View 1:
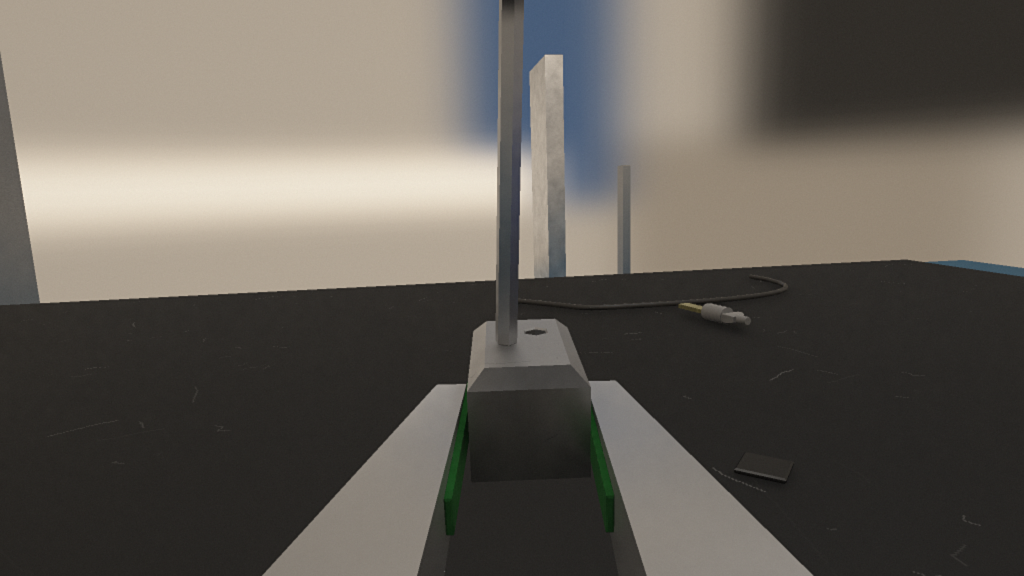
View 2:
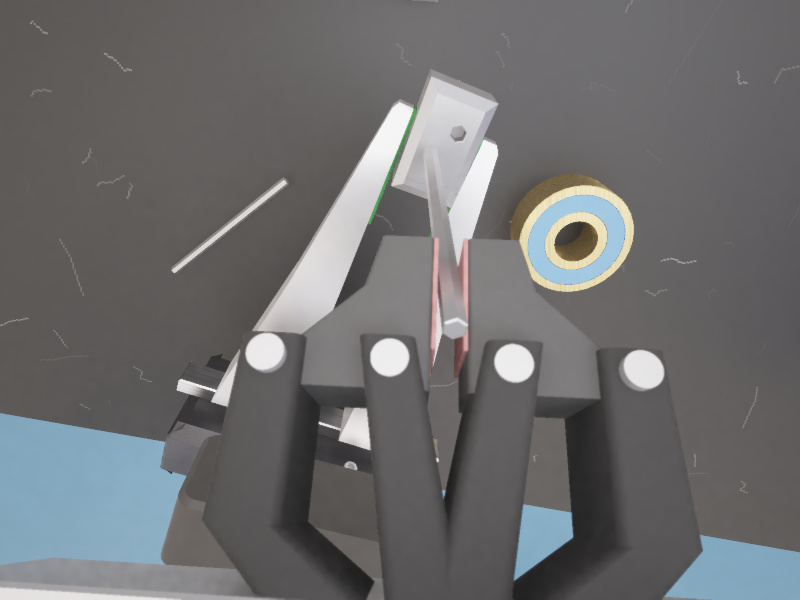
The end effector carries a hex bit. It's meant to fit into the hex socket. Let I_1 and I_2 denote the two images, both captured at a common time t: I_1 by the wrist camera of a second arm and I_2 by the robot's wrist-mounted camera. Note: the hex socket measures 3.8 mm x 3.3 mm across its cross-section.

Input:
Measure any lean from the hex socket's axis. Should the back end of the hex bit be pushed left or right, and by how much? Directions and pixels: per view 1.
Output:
Left, 3°
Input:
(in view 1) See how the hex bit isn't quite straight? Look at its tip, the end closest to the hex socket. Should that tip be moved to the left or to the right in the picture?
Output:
Right
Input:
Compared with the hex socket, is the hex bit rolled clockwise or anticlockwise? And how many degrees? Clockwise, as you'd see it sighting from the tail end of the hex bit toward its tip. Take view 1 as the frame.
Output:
Anticlockwise, 12°
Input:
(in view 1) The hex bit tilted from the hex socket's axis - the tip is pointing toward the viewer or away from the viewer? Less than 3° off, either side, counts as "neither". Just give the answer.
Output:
neither
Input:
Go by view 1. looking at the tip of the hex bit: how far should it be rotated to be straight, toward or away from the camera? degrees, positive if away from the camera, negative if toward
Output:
-2°
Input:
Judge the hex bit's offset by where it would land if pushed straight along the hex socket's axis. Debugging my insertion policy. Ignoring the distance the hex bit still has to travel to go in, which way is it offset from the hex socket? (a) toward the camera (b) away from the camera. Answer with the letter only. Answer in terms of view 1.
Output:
a
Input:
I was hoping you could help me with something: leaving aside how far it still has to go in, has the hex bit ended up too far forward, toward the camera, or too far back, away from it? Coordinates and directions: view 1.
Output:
forward
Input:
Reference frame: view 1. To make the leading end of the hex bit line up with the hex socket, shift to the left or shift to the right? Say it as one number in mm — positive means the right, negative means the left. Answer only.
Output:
+4.7
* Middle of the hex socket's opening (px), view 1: [535, 331]
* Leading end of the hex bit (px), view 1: [506, 342]
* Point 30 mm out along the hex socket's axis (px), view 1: [531, 142]
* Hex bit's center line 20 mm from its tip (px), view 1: [508, 212]
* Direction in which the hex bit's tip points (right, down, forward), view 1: [-0.02, 0.96, 0.27]
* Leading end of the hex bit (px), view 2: [429, 151]
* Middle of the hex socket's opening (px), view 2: [458, 134]
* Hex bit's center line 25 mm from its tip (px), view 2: [435, 192]
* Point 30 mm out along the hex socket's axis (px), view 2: [469, 174]
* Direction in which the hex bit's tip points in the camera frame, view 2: [0.00, -0.58, 0.82]
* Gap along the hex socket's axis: 0.2 mm
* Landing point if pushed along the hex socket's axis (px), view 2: [429, 151]
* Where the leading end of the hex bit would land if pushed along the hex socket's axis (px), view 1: [506, 344]
